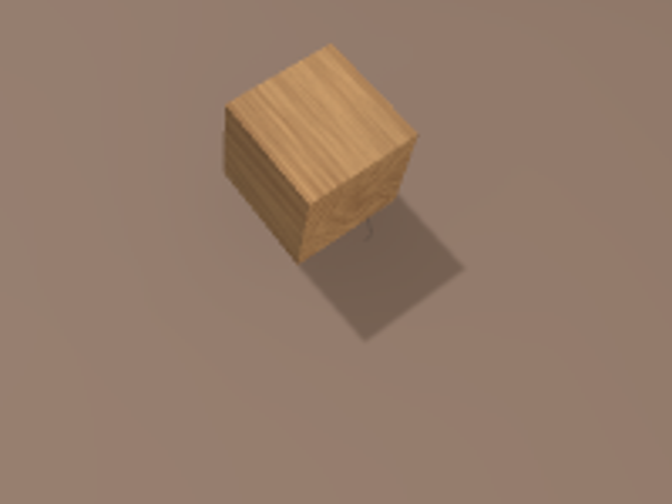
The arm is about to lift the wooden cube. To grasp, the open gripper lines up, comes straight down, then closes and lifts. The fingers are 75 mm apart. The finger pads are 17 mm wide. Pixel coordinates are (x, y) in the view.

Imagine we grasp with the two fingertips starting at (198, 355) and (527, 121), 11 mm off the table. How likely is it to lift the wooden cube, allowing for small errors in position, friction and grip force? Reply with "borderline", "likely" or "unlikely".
borderline
